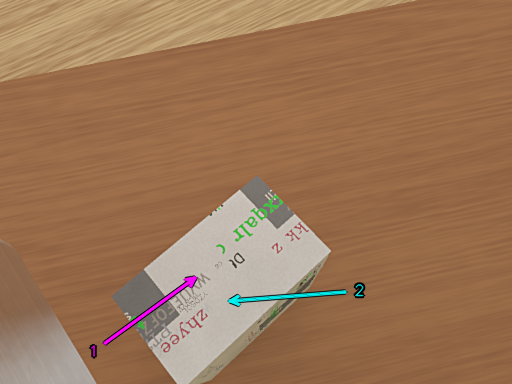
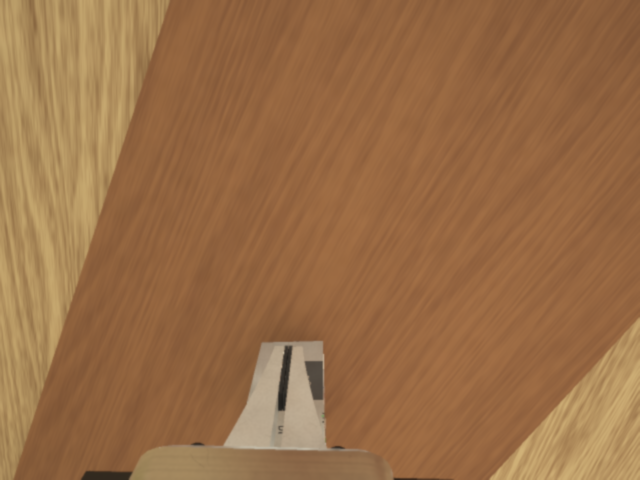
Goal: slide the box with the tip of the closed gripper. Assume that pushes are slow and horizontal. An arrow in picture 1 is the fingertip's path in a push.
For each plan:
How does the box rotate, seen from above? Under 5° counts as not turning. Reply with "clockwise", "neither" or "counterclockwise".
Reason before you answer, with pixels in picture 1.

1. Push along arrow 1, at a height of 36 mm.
Center of mass: [231, 291]
Path: [105, 343] to [194, 278]
Looking along the push, its line passes 14 mm left of the center of mass.
Pushing on the left turns it clockwise.
Answer: clockwise
